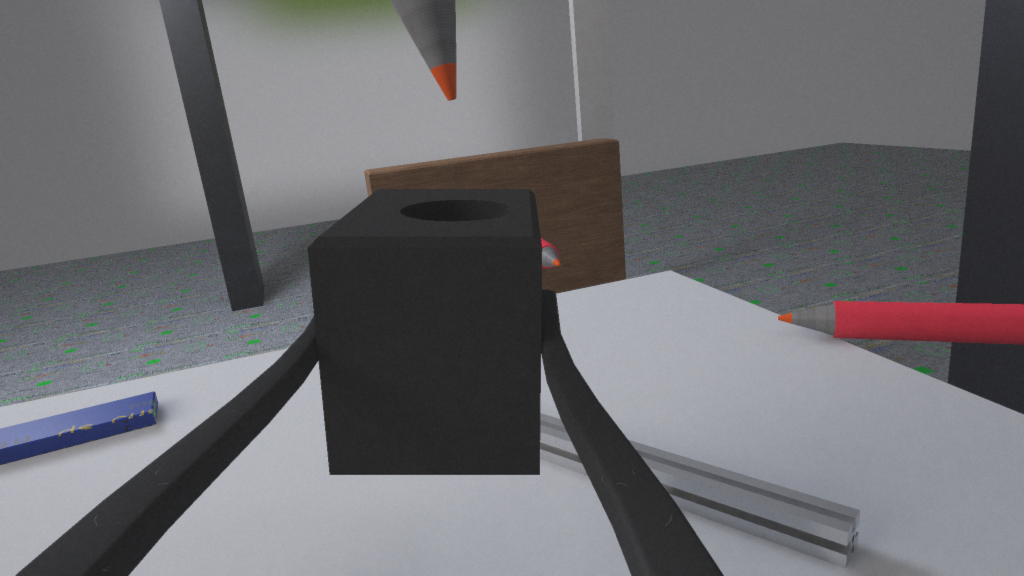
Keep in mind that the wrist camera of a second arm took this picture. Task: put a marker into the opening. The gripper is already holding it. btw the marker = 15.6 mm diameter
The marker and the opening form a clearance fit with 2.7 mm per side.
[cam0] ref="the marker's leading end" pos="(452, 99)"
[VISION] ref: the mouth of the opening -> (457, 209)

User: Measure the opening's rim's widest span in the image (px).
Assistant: 114 px
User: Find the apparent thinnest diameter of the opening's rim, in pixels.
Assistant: 21 px
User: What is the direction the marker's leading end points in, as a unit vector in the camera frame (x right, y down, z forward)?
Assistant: [0.26, 0.96, 0.11]
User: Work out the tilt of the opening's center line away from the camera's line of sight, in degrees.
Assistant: 79 degrees
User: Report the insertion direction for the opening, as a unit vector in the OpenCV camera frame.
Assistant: [0.00, 0.95, 0.30]
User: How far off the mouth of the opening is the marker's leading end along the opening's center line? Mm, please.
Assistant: 19.8 mm
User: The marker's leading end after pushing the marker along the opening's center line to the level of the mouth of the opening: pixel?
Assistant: (455, 212)
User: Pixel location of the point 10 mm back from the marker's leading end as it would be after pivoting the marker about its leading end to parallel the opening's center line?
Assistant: (450, 37)
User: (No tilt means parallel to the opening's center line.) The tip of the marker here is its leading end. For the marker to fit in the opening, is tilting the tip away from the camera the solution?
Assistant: Yes
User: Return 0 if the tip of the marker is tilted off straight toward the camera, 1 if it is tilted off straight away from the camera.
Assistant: 0
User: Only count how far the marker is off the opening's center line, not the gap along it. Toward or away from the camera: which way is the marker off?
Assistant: Toward the camera
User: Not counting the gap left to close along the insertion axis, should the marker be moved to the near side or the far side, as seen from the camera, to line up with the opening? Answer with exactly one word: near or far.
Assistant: far
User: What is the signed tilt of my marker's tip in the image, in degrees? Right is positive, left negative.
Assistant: 14°
